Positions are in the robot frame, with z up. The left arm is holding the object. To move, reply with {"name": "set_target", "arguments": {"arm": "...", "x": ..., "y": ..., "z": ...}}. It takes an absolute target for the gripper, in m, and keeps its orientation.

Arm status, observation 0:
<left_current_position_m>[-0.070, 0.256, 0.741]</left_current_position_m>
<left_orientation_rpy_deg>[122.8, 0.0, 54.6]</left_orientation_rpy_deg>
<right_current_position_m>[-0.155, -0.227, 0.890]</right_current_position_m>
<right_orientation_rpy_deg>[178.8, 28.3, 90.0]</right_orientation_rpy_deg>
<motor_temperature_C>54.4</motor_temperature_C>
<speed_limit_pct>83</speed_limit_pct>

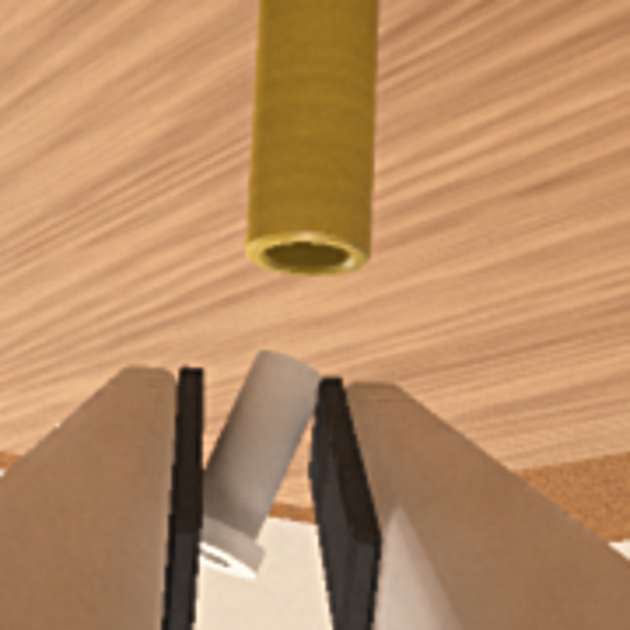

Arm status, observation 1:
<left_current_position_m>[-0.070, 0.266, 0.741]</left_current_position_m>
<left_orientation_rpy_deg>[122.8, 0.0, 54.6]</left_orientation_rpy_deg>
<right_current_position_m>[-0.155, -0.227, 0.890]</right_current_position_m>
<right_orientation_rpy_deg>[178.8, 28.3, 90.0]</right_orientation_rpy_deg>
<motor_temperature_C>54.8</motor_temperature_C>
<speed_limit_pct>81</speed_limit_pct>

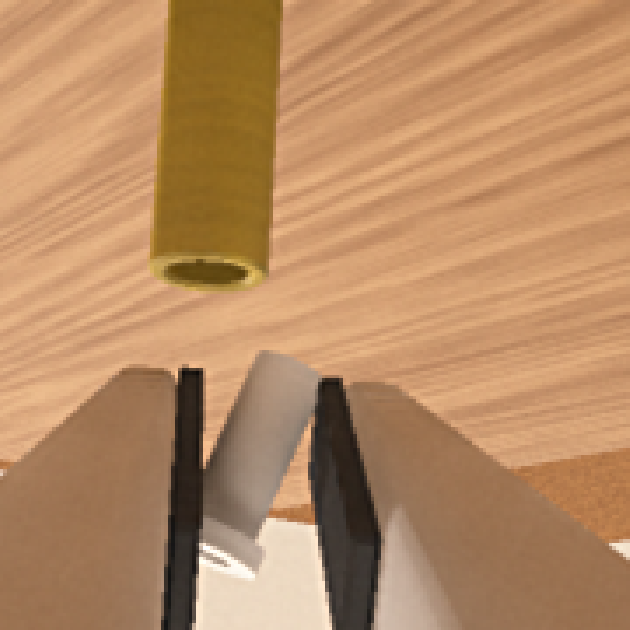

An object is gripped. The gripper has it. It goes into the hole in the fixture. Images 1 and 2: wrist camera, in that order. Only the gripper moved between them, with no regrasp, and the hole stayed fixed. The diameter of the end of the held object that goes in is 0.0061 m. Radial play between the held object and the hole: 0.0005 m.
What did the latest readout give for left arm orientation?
[122.8, 0.0, 54.6]
